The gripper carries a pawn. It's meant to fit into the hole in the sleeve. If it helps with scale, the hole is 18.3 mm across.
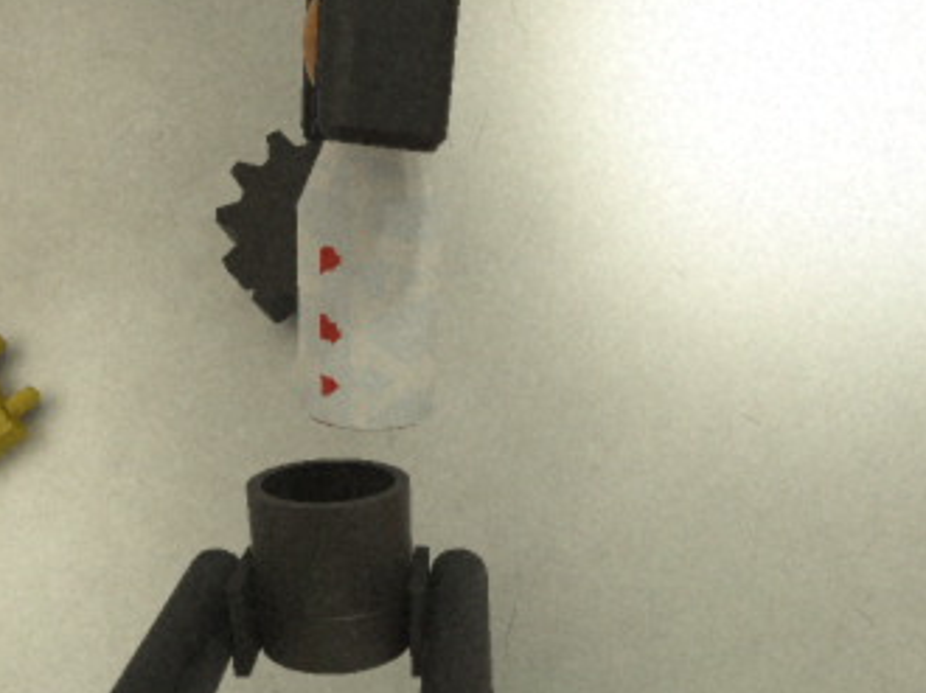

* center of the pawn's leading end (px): [367, 407]
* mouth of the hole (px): [328, 481]
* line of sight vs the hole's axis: 73 degrees
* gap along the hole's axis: 9.7 mm
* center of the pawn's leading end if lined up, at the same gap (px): [324, 411]
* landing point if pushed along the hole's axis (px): [370, 477]
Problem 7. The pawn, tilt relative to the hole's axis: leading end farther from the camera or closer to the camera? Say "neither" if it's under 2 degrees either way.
farther
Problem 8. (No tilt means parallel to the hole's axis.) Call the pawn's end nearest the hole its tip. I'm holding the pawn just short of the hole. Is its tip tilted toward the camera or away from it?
Away from the camera.
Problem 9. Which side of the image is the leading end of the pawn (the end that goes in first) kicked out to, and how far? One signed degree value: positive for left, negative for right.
3°
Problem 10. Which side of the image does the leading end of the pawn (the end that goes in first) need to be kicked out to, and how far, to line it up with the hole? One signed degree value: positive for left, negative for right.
-3°
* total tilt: 8 degrees
